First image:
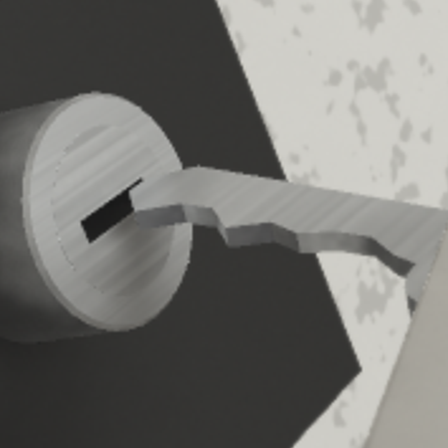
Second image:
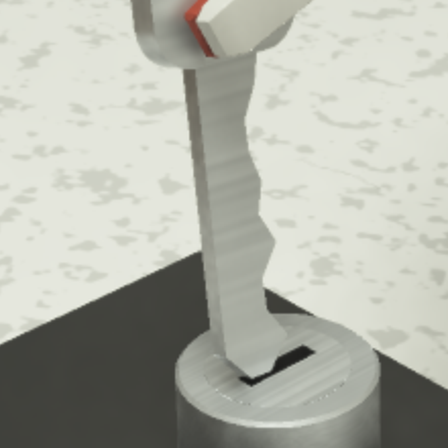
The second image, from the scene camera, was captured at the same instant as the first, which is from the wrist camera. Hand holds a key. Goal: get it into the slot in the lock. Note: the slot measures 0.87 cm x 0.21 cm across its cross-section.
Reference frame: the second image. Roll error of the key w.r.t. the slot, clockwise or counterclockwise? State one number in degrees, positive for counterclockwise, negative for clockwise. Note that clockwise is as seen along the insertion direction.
+3
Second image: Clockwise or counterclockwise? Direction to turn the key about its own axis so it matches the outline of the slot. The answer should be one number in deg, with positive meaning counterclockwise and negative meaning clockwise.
-3
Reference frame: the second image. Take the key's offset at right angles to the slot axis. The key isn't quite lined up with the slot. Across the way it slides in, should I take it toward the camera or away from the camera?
away
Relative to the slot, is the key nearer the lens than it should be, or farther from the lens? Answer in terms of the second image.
Nearer
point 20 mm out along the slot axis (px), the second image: [272, 187]
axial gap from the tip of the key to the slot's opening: 1 mm
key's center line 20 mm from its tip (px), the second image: [233, 173]
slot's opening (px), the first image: [115, 209]
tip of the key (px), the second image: [254, 373]
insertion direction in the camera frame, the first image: [-0.88, 0.17, 0.45]
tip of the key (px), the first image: [141, 193]
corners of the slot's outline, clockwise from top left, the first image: [79, 221], [141, 177], [150, 198], [89, 244]
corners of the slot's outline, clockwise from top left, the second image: [236, 378], [303, 344], [317, 352], [251, 387]
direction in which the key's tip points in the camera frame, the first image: [-0.87, -0.11, 0.47]
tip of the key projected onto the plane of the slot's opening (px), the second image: [254, 377]
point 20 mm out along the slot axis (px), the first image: [308, 175]
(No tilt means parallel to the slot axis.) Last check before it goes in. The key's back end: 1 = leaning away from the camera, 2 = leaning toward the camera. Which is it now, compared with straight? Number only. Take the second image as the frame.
1
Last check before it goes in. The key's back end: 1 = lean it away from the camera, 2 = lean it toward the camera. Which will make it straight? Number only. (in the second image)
2
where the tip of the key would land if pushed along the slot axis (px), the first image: [136, 194]
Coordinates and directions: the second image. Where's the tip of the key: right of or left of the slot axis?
left
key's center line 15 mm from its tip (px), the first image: [280, 219]
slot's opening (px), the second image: [277, 365]
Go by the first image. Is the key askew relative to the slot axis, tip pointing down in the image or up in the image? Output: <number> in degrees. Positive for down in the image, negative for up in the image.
-16
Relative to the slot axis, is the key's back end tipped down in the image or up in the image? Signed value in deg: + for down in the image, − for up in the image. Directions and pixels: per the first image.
+16
